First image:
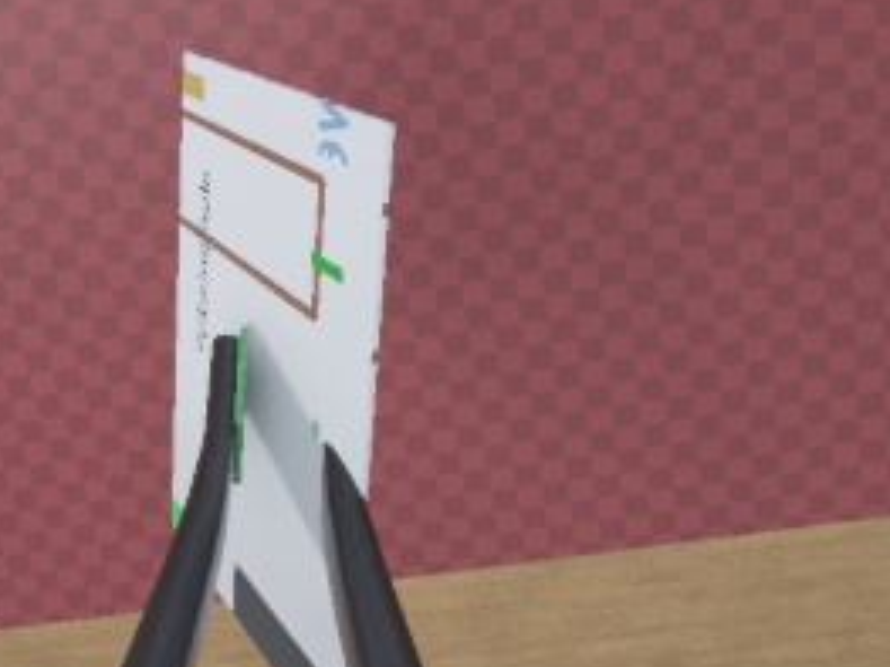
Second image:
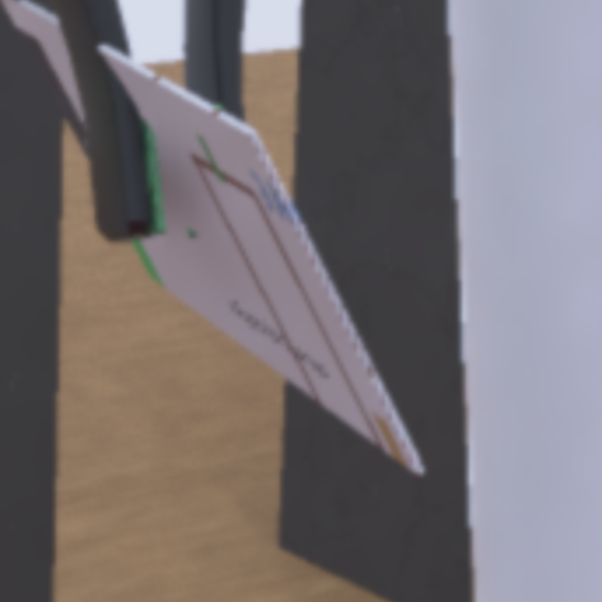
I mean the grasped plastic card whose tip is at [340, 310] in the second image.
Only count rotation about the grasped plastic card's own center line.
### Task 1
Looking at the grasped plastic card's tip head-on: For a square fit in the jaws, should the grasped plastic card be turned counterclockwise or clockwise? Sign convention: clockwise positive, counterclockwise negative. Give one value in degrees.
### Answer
30
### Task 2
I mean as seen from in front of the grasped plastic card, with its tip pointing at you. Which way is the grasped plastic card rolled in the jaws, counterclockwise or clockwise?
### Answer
counterclockwise
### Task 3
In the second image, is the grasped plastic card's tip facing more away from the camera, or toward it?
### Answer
toward
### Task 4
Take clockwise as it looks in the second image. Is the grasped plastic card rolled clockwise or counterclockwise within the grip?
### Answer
counterclockwise
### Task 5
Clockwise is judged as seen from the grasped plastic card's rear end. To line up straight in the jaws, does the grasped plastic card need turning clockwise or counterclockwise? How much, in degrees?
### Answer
counterclockwise, 30°
